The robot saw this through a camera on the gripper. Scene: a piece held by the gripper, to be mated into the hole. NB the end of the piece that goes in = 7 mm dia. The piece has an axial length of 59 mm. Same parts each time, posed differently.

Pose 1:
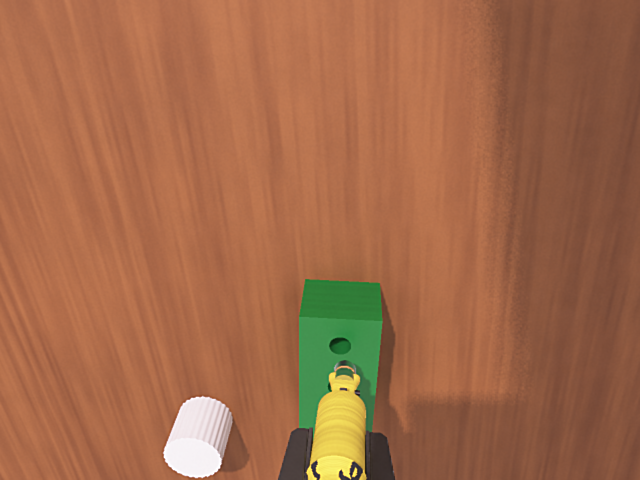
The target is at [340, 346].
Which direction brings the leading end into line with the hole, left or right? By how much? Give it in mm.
left, 2.0 mm
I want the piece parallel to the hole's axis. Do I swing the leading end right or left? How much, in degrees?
left, 2°
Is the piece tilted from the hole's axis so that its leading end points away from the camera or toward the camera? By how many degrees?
away, 9°
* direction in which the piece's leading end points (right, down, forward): [0.09, -0.34, 0.94]

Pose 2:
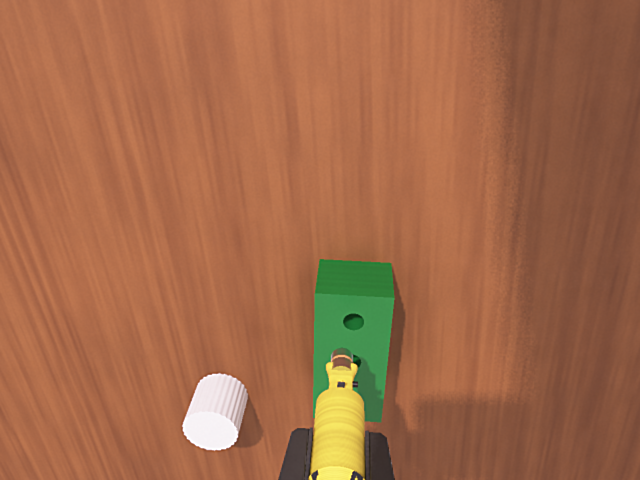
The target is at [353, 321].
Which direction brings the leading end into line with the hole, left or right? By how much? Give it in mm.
right, 3.4 mm
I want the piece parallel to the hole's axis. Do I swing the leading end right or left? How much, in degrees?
0°
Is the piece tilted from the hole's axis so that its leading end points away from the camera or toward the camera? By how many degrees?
0°
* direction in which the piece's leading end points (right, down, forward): [0.06, -0.48, 0.87]

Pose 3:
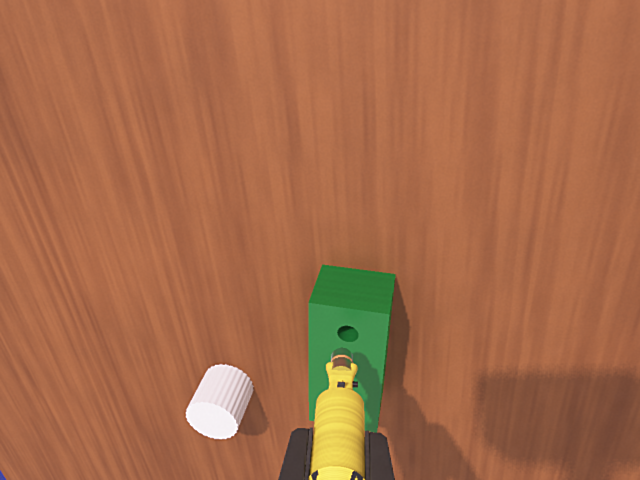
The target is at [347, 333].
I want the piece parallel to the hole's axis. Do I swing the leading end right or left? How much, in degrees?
right, 8°
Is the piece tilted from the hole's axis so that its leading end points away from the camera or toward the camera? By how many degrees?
away, 5°
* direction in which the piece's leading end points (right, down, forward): [0.06, -0.48, 0.87]

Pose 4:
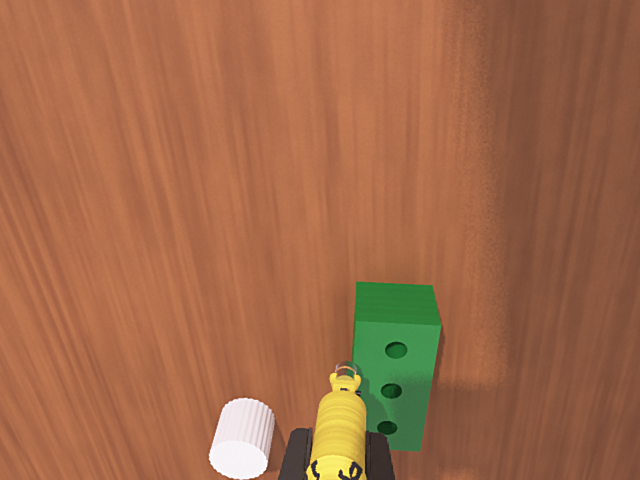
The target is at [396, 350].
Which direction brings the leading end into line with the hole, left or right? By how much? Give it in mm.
right, 16.5 mm
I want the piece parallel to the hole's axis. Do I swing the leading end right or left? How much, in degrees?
left, 1°
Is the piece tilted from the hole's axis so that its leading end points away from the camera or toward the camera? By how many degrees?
away, 10°
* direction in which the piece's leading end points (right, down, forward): [0.10, -0.33, 0.94]

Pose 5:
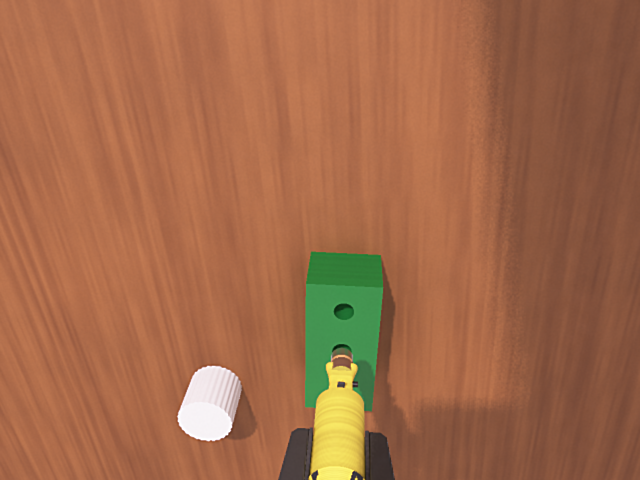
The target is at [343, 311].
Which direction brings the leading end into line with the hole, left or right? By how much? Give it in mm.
0.0 mm
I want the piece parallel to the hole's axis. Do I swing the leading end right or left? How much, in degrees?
0°
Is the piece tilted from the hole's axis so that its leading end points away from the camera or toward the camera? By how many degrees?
0°
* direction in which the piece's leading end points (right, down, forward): [0.06, -0.48, 0.87]

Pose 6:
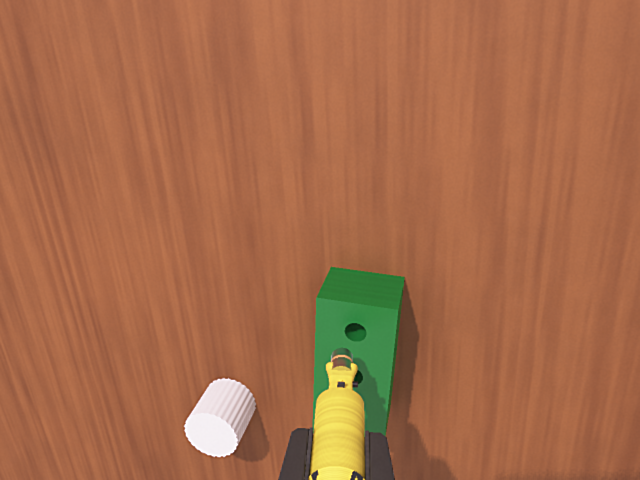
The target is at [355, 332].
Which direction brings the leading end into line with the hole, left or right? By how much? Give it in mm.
right, 1.9 mm
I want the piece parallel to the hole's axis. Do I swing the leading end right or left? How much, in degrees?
right, 11°
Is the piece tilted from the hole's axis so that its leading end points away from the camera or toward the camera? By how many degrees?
toward, 2°
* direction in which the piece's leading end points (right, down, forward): [0.06, -0.48, 0.87]

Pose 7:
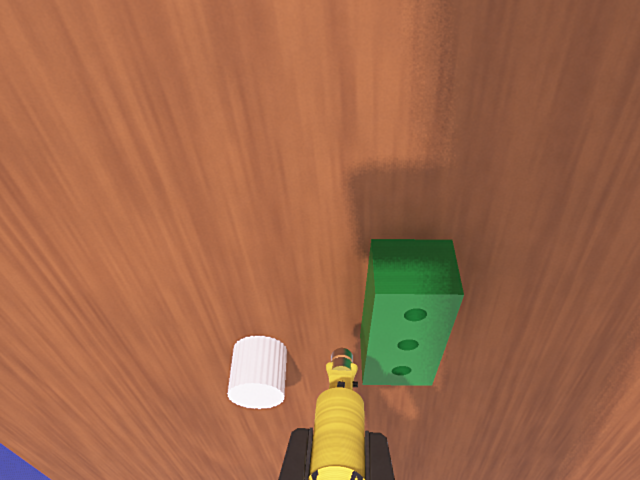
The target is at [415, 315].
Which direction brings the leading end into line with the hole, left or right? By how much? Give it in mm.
right, 24.4 mm
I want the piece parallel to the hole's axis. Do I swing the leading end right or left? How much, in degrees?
left, 1°
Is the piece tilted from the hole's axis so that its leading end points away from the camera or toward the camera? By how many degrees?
away, 19°
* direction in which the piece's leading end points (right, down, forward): [0.06, -0.48, 0.87]

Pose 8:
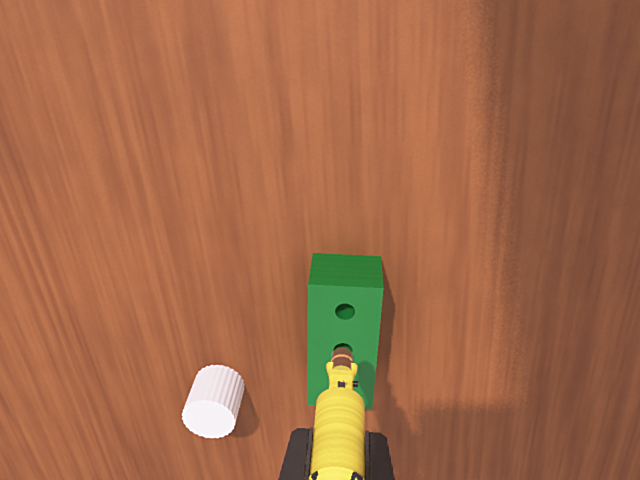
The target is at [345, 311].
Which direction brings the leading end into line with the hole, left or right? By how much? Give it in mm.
right, 0.3 mm
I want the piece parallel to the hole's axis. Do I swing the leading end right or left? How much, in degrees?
0°
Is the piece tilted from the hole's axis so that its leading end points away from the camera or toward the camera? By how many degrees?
0°
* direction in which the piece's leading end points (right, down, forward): [0.07, -0.49, 0.87]
